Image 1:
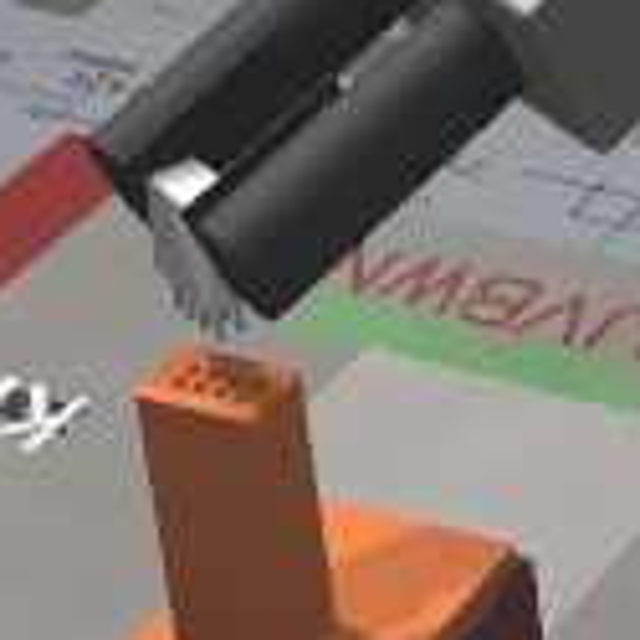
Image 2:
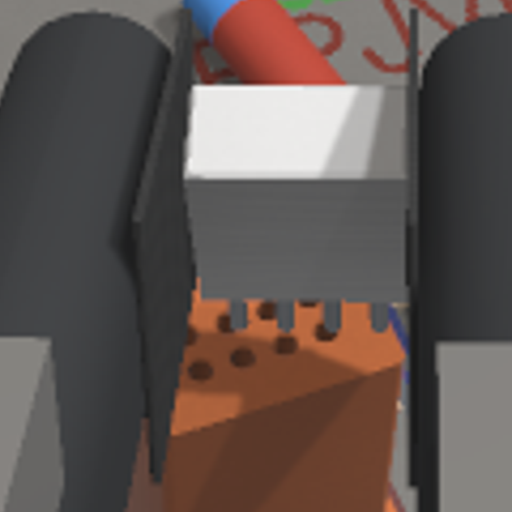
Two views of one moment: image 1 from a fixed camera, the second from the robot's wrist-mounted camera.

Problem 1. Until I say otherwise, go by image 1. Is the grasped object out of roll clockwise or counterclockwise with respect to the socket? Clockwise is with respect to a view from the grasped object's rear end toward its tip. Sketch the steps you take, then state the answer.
Across its tip, its midline runs from (195, 324) to (223, 312)
Matched to the socket, that would run from (200, 326) to (218, 309)
So it's rolled about 24° clockwise
So: clockwise
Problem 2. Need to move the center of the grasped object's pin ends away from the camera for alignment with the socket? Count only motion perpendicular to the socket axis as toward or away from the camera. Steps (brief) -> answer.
Image 1: tip at (209, 318), socket at (217, 383)
Image 2: tip at (310, 305), socket at (255, 332)
Let g be the gap along the axis, d the offset away from image 1's camera, and s the offset to the right in image 1
s ≈ 0.3 mm
In image 1 it looks 9.2 mm out along the axis: 0.84 g + 0.54 d = 9.2
In image 2 it looks 4.1 mm across the axis (right is positive): 0.87 d - 0.5 s = 4.1
Solving: g = 7.8 mm, d = 4.9 mm
So: no
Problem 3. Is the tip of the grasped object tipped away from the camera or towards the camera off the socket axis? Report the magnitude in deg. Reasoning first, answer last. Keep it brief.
If it were straight, the grasped object would be seen about 58° from end-on
It's seen about 56° from end-on
Its rear end leans 58 - 56 = 2° towards the camera, so its tip points away from the camera
So: away, 2°
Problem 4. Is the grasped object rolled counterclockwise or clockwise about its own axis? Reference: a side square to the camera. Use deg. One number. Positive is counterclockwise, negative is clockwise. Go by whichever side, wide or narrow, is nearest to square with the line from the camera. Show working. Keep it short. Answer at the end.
Across its tip, its midline runs from (195, 324) to (223, 312)
Square to the camera, that would run from (193, 319) to (226, 316)
So it's rolled about 30° counterclockwise
So: 30
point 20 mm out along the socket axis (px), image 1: (199, 263)
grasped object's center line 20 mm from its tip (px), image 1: (200, 199)
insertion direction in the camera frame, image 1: [0.08, 0.89, 0.44]
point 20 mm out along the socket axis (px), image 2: (259, 178)
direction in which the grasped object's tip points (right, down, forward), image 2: [0.01, 0.74, 0.68]
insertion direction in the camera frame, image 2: [-0.06, 0.75, 0.65]
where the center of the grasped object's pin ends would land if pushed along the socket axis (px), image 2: (307, 361)
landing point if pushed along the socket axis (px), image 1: (216, 364)
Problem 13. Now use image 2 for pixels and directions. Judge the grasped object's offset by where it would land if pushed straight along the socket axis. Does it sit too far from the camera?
No.
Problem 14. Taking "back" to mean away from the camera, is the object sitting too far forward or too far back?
too far forward
